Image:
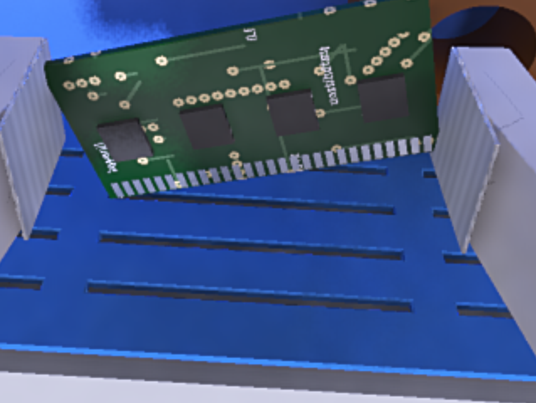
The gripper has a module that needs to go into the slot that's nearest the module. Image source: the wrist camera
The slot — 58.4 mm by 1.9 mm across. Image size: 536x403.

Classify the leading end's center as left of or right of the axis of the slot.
Right
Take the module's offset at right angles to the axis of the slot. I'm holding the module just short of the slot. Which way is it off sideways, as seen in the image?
Right.
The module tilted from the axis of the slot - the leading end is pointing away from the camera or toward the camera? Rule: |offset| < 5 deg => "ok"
ok
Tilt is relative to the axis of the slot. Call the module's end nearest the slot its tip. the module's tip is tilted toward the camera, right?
no
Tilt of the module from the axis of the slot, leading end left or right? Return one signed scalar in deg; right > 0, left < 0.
16
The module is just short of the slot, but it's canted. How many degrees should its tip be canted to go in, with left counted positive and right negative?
+16°
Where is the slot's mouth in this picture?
(250, 245)
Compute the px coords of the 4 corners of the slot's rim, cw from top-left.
(103, 232), (398, 250), (399, 258), (101, 240)
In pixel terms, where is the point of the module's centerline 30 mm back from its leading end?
(224, 36)
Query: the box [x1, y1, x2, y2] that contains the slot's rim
[101, 232, 399, 258]
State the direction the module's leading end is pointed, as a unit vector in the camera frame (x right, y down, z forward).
[0.24, 0.76, 0.60]
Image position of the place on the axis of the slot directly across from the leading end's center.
(256, 172)
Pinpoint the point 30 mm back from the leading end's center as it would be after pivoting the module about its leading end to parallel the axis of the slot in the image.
(282, 29)
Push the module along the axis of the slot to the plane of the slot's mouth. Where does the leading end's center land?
(261, 246)
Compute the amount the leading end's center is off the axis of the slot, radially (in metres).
0.0020 m
